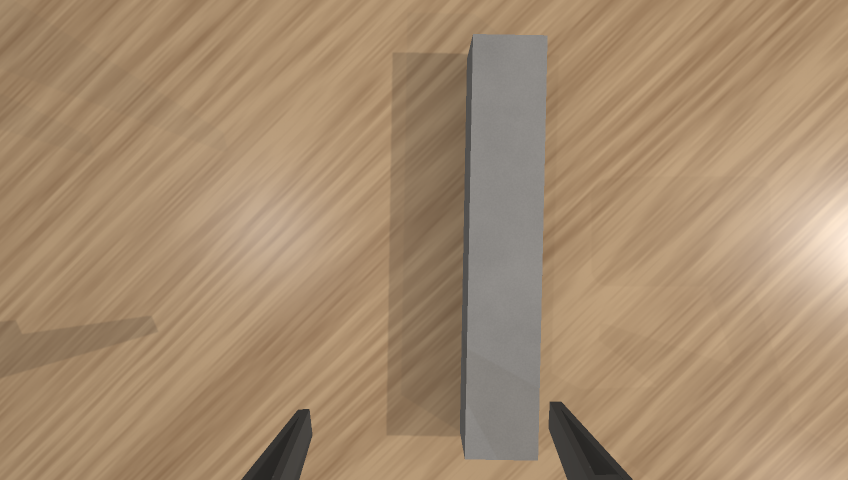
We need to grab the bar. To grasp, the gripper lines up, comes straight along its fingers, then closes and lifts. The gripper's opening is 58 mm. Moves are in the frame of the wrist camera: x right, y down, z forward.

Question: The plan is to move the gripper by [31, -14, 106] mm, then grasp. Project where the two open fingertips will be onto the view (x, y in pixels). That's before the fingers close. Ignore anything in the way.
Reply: [431, 303] and [552, 299]

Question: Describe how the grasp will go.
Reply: It's held firmly, and lifts cleanly.

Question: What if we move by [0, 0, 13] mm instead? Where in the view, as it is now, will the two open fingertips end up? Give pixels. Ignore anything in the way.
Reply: [323, 402] and [535, 395]

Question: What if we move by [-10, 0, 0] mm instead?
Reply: [270, 421] and [507, 414]

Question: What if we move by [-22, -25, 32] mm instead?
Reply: [267, 302] and [451, 296]

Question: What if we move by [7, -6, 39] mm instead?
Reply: [362, 356] and [537, 350]
